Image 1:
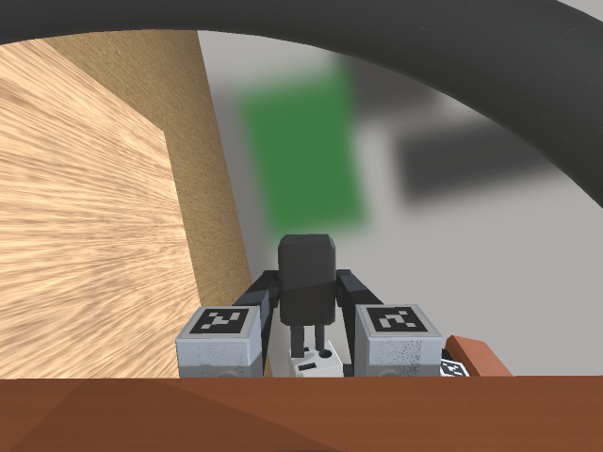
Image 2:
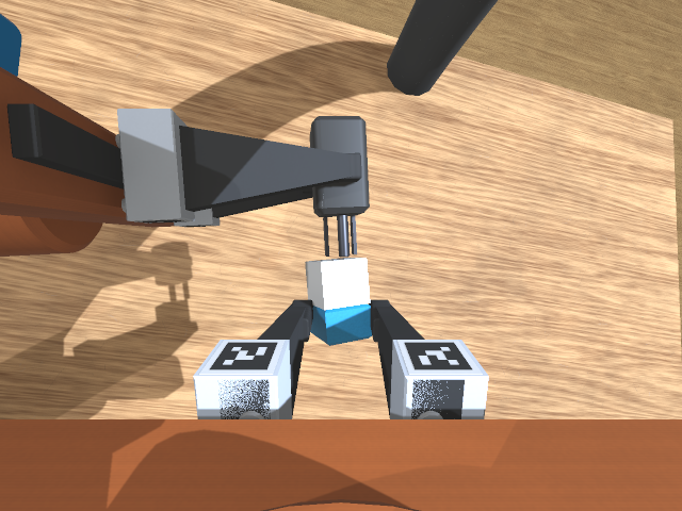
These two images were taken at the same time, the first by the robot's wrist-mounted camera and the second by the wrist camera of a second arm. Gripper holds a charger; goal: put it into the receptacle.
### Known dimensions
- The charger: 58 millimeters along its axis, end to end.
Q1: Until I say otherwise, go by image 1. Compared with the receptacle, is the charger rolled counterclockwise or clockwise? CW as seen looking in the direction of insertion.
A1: clockwise
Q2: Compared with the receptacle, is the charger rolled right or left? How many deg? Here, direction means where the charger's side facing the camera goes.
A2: 14° left
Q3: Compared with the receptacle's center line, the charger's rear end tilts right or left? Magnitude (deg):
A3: 2° right
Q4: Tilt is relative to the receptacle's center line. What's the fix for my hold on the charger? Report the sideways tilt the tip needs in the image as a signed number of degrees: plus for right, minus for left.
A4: 2°
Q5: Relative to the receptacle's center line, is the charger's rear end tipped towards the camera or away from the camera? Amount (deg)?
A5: 1° away
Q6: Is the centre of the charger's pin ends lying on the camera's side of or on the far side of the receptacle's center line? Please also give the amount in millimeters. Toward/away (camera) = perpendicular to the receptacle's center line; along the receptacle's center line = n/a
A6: 4.1 mm to the far side
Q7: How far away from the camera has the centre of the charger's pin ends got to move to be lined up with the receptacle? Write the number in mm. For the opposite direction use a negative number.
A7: -4.1
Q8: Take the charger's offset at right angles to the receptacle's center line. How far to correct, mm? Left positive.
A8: -2.6 mm
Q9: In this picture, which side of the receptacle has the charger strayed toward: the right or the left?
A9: It has strayed toward the left.
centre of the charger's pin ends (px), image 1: (308, 349)
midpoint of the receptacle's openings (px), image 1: (313, 356)
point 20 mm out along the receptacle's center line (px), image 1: (311, 319)
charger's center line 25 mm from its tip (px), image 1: (307, 303)
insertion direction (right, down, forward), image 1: [0.06, 0.97, 0.23]
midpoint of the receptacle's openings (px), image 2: (334, 259)
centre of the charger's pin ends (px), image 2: (342, 256)
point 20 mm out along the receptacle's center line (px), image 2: (330, 213)
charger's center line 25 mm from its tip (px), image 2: (339, 199)
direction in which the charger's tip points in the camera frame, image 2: [0.05, 1.00, 0.06]
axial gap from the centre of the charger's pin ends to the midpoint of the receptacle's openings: 1.1 mm
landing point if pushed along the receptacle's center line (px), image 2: (342, 258)
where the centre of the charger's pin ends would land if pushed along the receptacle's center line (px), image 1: (308, 351)
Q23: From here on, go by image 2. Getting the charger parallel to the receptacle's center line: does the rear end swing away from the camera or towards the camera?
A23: away
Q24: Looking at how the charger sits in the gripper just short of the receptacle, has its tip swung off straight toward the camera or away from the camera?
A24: Its tip has swung 2° away from the camera.
